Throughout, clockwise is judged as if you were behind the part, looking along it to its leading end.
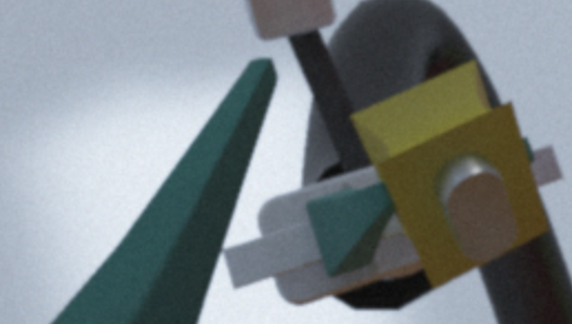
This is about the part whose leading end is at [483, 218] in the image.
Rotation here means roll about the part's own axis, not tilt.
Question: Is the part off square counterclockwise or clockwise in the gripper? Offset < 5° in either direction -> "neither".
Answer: Clockwise
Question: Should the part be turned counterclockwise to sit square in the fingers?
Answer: Yes
